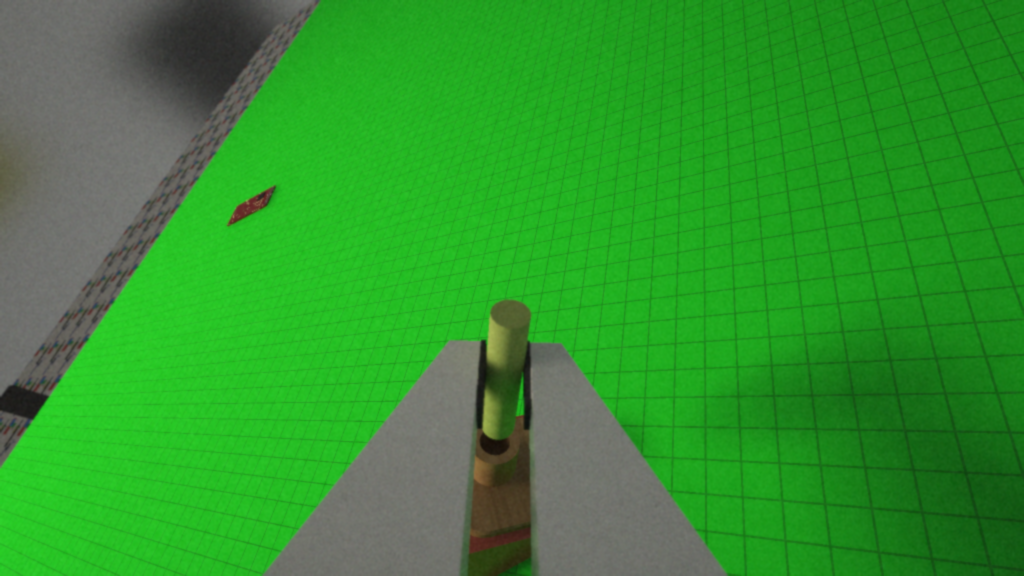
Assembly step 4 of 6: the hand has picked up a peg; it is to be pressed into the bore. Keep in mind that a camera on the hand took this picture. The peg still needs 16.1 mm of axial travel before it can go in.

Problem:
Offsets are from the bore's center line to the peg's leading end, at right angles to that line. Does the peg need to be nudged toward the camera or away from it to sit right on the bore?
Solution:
Away from it
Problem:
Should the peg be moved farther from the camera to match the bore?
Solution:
Yes
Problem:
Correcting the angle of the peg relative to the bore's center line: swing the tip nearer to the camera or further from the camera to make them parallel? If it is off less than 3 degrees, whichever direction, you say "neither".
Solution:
neither
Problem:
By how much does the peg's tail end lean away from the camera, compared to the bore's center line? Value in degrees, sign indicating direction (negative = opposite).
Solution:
0
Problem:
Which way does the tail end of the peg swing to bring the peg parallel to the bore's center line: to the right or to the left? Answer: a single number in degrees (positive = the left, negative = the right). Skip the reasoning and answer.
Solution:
0
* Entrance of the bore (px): (495, 441)
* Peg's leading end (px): (498, 424)
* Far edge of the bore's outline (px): (496, 427)
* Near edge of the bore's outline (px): (493, 455)
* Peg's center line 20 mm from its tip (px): (503, 375)
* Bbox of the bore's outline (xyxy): [479, 427, 510, 455]
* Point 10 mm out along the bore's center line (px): (497, 420)
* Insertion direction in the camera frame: [-0.08, 0.75, 0.66]
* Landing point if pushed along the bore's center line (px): (494, 457)
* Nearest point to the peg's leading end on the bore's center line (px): (498, 407)
